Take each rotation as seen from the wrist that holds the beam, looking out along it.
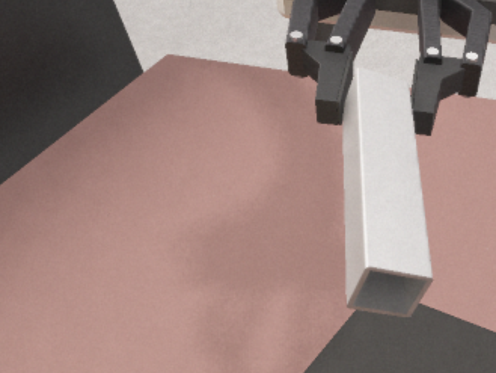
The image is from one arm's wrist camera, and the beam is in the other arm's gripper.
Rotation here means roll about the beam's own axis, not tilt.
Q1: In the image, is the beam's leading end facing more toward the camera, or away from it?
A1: toward
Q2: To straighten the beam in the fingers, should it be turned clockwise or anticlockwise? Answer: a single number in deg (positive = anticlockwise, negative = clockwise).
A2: -18
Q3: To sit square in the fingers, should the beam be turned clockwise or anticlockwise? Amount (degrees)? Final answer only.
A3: clockwise, 18 deg
